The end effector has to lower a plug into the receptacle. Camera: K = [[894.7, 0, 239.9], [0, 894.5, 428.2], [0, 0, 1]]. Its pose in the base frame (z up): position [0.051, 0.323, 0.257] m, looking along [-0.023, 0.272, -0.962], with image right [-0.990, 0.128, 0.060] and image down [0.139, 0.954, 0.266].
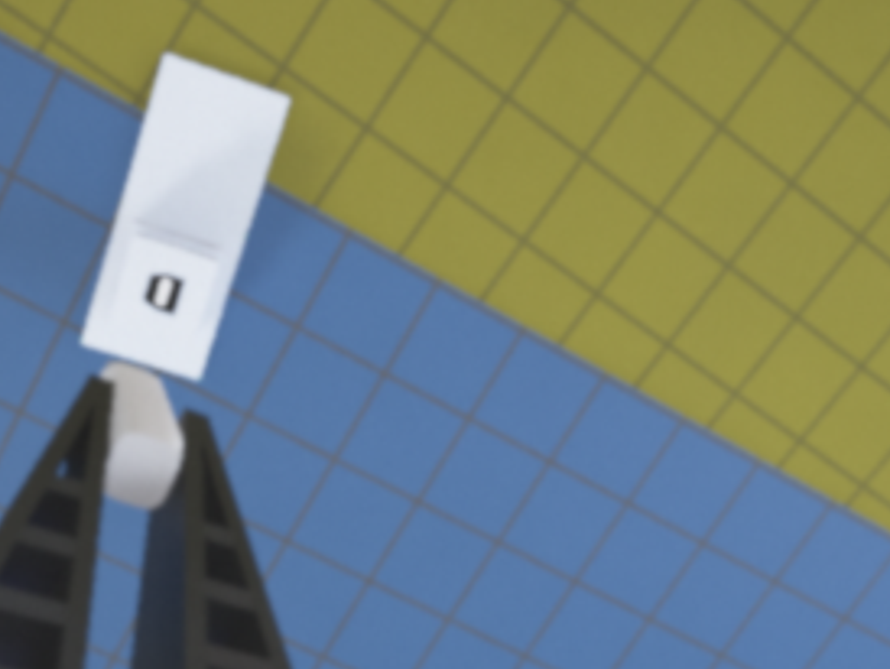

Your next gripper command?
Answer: Swing the plug's back end 7° to the left and 3° toward the top of the picture, pivoting on its tip. Roll it 5° anticlockwise, as seen from its back end. Move the plug 6.6 mm to the right and 9.2 mm toward the top of the picture. Then push it straight in.

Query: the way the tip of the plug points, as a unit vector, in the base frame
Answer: [0.11, -0.07, -0.99]

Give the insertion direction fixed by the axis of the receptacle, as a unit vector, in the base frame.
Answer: [0.00, 0.00, -1.00]

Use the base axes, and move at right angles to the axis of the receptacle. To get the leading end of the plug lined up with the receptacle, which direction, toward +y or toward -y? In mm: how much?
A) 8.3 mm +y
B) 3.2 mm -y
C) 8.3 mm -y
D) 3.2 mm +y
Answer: C

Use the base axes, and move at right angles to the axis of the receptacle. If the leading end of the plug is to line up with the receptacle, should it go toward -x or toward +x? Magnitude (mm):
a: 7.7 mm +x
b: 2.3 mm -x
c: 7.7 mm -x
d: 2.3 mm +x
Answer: c

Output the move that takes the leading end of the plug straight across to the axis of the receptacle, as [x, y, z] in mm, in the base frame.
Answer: [-7.7, -8.3, 0.0]
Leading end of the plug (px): x=121, y=381
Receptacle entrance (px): x=163, y=292
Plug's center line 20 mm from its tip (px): x=128, y=414
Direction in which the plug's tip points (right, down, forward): [-0.18, -0.32, 0.93]
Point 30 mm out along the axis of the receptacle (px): x=160, y=309
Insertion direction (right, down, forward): [-0.06, -0.27, 0.96]
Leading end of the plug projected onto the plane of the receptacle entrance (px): x=137, y=330
